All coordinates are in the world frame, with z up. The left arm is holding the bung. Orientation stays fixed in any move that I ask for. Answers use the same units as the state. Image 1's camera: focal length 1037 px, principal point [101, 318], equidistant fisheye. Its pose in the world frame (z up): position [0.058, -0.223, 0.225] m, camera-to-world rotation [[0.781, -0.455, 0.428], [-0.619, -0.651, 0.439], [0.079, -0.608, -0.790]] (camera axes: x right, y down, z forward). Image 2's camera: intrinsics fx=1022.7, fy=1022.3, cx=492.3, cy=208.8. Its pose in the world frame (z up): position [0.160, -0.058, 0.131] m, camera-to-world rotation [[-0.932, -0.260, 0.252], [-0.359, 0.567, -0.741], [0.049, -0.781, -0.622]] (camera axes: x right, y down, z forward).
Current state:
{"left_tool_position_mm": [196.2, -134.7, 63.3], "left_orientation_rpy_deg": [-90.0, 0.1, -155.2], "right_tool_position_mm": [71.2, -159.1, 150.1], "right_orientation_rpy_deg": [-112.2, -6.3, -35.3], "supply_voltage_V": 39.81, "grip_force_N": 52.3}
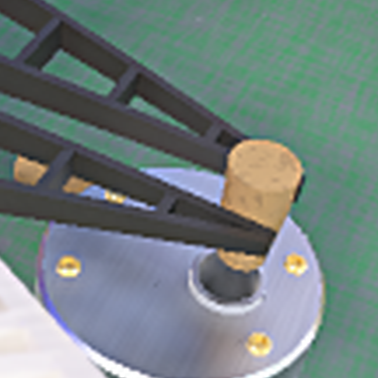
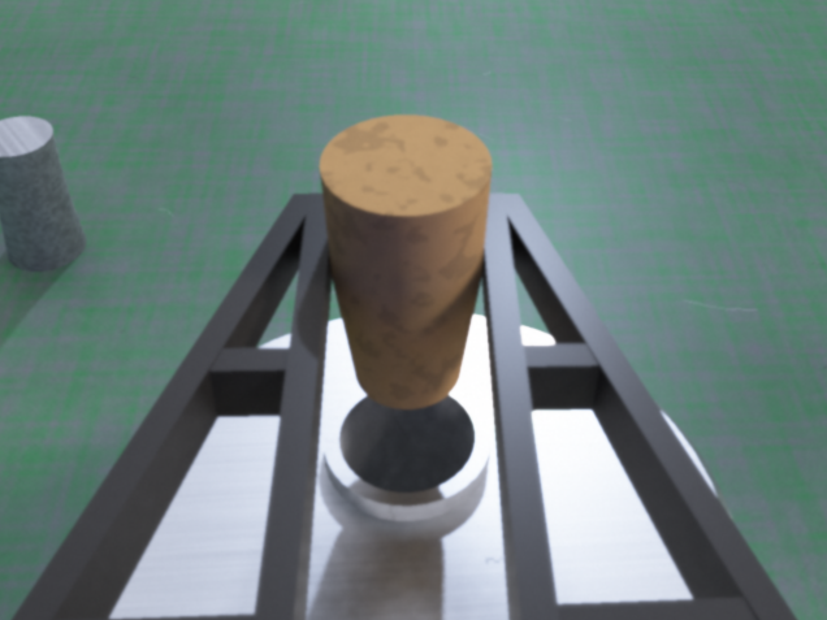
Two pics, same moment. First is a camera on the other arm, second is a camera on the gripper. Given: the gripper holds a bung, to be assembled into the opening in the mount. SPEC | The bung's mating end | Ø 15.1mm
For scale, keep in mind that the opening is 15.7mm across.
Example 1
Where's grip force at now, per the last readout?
52.3 N
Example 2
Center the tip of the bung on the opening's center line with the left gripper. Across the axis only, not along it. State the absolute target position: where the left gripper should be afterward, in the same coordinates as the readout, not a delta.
[195.7, -133.4, 63.3]
